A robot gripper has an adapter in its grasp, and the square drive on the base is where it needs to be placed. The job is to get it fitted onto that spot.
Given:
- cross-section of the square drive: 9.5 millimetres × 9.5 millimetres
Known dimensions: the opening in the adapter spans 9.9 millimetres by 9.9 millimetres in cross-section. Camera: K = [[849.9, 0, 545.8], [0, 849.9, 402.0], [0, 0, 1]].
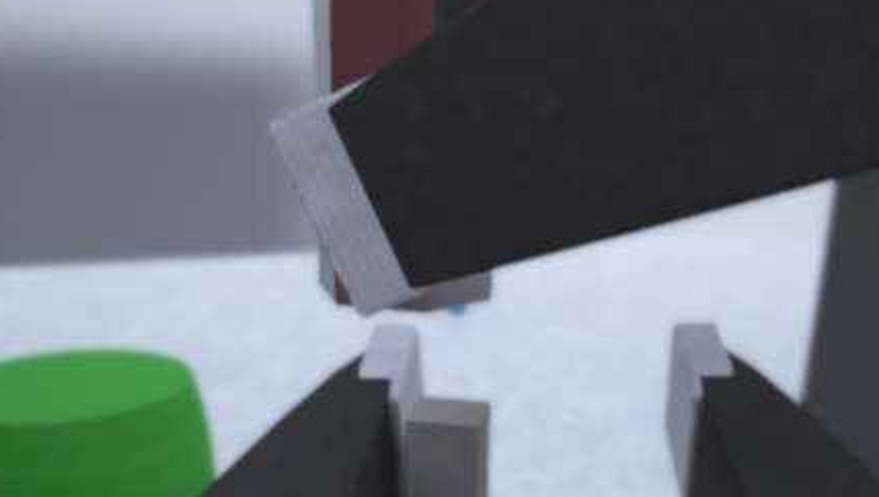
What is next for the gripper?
Shift the adapter 5.3 mm to the right and 6.0 mm further from the camera. Then slide it straight on.
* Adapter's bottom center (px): (404, 293)
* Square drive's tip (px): (448, 410)
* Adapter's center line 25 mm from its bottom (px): (406, 59)
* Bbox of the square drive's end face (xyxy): [402, 395, 491, 426]
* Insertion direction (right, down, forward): [-0.05, 0.94, 0.34]
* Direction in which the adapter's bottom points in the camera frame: [-0.06, 0.94, 0.32]
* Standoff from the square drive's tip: 16.6 mm
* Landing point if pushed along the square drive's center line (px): (405, 428)
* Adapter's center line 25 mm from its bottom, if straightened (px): (402, 59)
